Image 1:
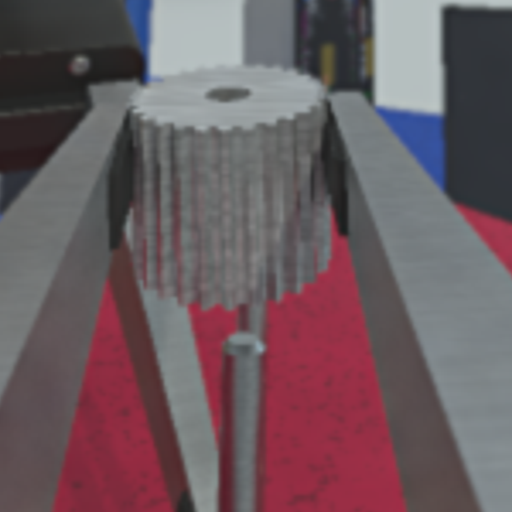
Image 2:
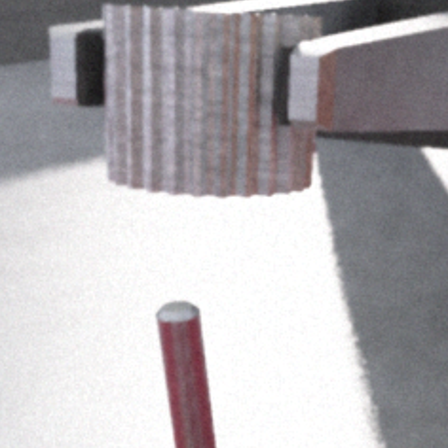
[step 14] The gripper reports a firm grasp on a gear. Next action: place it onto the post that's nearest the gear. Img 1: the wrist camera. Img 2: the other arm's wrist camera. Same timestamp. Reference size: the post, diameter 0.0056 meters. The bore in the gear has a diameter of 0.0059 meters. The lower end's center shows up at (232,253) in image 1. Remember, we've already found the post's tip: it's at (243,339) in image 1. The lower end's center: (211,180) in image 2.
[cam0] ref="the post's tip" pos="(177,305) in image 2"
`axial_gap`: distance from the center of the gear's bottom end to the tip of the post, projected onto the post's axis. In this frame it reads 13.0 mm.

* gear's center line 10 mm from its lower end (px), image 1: (230,171)
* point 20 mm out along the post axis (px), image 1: (247,174)
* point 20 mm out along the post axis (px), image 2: (155,141)
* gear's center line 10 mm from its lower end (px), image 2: (212,96)
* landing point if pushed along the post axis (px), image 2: (221,279)
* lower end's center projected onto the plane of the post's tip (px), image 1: (229,371)

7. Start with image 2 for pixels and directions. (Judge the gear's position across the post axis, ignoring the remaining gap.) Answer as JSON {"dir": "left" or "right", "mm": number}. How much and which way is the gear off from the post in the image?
{"dir": "right", "mm": 6}

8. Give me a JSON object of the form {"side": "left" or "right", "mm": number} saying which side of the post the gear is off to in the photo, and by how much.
{"side": "right", "mm": 6}

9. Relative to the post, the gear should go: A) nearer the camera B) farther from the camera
A

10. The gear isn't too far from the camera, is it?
Yes, it is.

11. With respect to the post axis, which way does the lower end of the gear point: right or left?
left

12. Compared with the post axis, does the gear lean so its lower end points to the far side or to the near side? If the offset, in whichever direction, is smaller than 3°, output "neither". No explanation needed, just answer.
near side

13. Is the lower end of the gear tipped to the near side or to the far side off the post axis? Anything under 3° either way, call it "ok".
near side
